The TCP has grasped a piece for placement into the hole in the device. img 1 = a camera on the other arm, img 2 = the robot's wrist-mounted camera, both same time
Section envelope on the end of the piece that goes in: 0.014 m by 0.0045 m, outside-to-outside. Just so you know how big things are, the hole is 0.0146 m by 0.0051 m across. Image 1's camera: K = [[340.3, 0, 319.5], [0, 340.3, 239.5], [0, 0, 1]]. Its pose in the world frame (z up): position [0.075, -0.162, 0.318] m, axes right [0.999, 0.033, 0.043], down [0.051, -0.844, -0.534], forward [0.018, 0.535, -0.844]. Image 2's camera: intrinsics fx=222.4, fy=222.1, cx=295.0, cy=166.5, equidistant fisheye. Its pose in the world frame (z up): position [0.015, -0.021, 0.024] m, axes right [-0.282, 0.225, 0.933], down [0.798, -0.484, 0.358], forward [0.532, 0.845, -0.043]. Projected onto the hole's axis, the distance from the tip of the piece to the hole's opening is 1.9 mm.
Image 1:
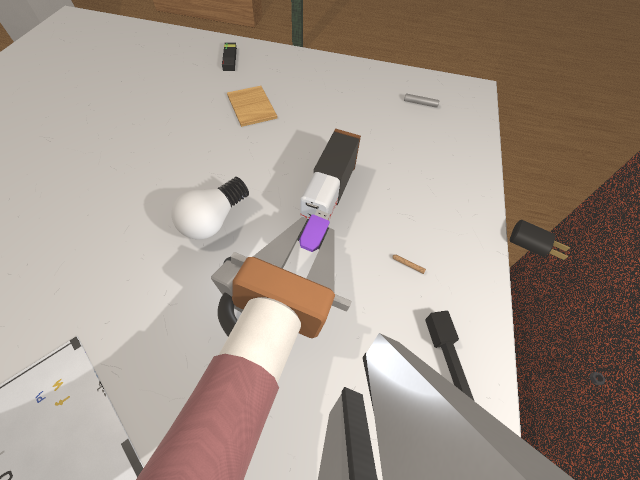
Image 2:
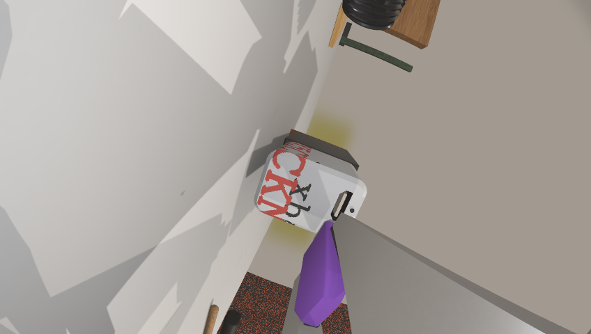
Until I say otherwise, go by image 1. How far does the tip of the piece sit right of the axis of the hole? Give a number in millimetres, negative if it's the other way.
13.5

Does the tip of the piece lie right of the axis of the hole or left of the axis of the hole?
Right

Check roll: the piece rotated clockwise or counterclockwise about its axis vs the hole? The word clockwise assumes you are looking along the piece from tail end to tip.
Clockwise

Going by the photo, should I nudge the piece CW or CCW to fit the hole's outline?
Nudge it 7° CCW.

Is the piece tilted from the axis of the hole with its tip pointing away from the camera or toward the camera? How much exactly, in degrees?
0°

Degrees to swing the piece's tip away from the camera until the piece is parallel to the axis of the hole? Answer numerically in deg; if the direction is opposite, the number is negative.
0
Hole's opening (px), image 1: [311, 205]
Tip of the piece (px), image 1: [323, 212]
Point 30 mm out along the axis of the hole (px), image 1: [300, 228]
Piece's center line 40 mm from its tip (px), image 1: [308, 243]
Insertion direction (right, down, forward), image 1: [0.35, -0.78, 0.51]
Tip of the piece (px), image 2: [323, 232]
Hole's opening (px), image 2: [340, 206]
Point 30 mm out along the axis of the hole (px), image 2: [347, 243]
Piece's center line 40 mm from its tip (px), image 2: [321, 297]
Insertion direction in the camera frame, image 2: [0.12, -0.20, 0.97]
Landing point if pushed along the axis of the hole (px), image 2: [323, 229]
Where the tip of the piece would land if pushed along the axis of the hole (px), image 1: [324, 211]

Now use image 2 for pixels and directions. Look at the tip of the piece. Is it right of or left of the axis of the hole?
Left

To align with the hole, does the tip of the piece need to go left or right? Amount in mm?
Right, 8.2 mm
